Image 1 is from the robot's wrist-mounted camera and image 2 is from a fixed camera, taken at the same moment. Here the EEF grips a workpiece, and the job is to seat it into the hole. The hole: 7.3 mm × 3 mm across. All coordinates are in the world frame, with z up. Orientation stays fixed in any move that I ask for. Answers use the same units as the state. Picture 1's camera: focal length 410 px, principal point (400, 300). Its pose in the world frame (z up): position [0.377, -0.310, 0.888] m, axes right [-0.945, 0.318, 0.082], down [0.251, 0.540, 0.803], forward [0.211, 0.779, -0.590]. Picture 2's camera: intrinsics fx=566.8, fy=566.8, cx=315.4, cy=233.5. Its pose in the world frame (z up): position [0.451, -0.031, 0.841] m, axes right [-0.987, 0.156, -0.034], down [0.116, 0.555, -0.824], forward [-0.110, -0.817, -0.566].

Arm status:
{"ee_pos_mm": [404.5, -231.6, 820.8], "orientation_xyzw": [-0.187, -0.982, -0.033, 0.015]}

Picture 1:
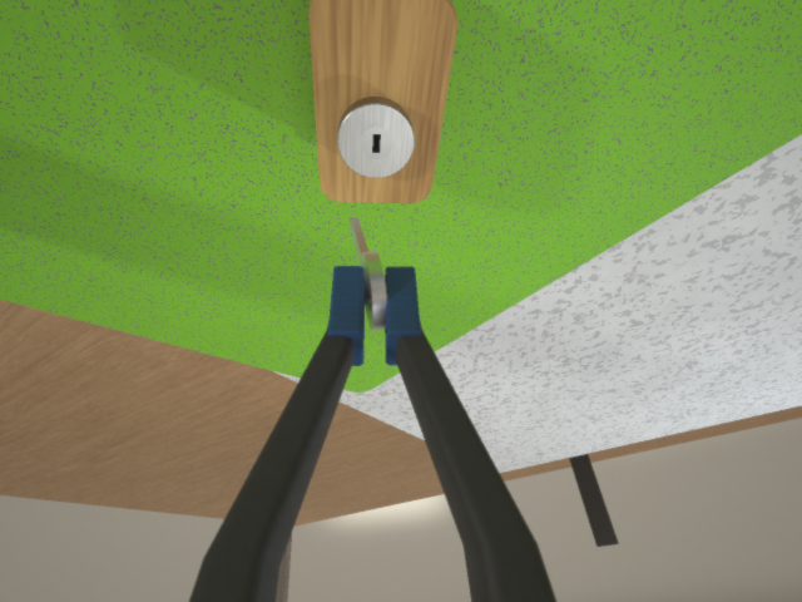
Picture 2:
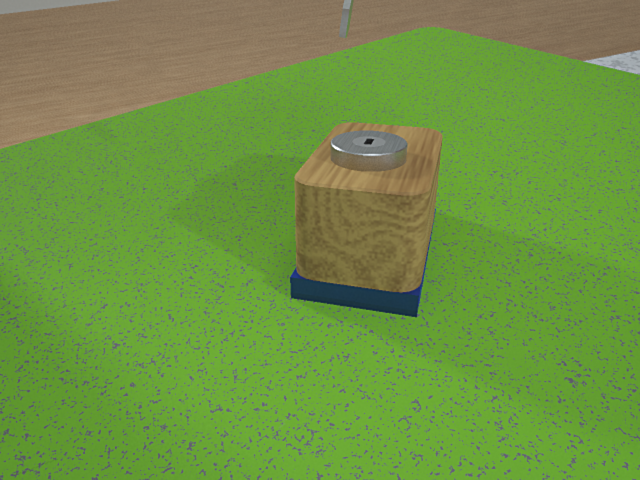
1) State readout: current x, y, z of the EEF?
[404.5, -231.6, 820.8]

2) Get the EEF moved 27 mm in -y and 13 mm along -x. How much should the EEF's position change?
[-13.0, -27.0, 0.0]
